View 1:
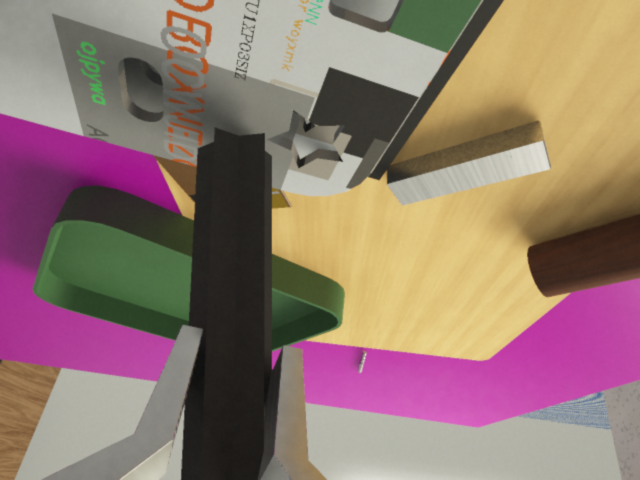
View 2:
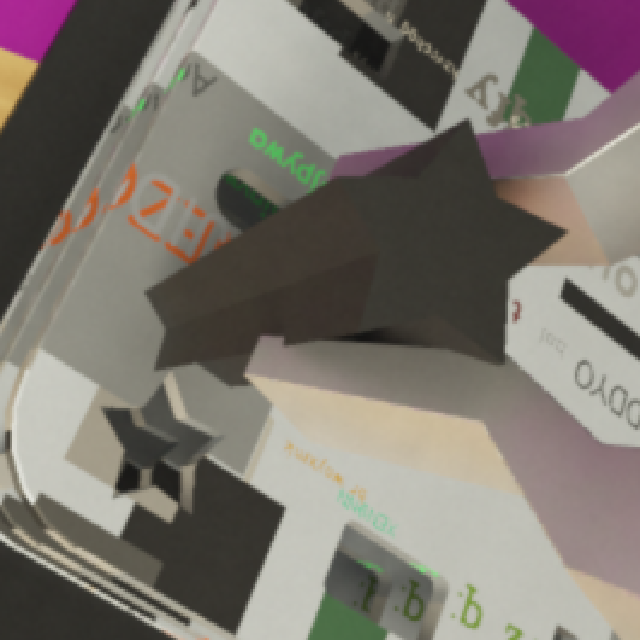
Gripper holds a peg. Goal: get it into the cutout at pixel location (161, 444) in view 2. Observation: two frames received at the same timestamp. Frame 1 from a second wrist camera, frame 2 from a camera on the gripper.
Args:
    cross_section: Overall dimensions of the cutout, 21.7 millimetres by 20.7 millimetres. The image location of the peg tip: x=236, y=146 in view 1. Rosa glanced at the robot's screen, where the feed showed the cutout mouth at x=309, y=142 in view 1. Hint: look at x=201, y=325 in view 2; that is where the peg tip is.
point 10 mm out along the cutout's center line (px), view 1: x=304, y=171
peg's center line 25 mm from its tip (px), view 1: x=234, y=239
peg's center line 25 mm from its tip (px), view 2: x=249, y=309
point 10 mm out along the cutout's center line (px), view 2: x=194, y=440
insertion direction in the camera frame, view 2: [-0.43, 0.16, 0.89]
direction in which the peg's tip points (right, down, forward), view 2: [-0.15, 0.09, 0.98]
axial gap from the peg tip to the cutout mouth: 5 mm
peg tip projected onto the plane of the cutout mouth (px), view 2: x=186, y=330
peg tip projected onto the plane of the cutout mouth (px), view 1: x=240, y=133
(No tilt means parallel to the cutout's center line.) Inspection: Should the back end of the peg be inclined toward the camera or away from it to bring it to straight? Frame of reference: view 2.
The back end should be inclined 17° away from the camera.
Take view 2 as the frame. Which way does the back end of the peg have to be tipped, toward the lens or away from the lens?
Away from the lens
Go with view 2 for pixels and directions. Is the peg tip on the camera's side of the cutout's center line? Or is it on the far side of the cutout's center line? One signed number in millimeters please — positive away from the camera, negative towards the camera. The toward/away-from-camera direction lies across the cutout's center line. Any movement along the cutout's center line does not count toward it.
9
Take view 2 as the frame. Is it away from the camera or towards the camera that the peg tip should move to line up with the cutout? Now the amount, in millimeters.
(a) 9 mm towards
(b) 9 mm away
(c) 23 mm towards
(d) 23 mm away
a
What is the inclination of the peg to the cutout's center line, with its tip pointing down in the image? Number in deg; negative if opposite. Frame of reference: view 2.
-1
